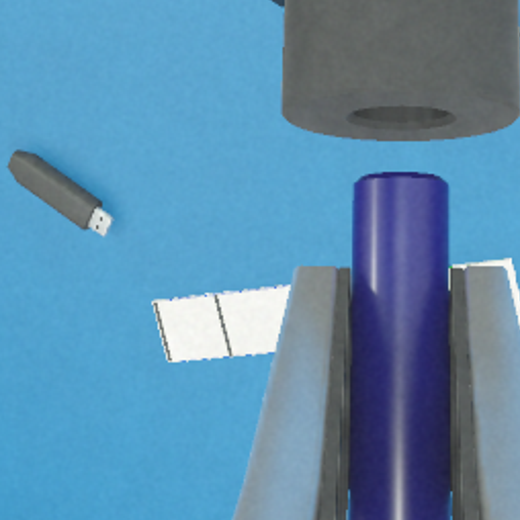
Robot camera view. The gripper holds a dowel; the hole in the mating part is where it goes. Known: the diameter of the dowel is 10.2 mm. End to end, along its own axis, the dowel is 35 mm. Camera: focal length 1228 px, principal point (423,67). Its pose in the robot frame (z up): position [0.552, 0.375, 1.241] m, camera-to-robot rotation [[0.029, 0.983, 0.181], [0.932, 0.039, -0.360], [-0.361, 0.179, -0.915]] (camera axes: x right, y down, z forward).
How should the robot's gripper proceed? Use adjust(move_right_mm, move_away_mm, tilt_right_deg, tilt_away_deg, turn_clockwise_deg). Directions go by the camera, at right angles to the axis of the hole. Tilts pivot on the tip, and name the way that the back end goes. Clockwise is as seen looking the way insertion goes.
adjust(0.0, -0.2, 0, 0, 0)
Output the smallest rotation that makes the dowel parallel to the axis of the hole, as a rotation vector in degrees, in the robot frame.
[0, 0, 0]
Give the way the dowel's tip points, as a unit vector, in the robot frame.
[-0.90, -0.13, -0.41]
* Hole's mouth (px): (401,118)
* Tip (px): (401,178)
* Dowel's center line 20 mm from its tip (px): (400,372)
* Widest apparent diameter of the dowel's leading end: 82 px
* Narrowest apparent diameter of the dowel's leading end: 14 px
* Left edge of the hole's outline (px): (352,118)
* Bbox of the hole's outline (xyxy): [352, 107, 450, 128]
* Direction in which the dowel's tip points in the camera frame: [0.00, -0.97, 0.26]
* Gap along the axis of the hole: 6.5 mm
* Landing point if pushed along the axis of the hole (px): (401,118)
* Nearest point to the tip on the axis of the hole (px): (400,178)
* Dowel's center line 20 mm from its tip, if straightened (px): (400,372)
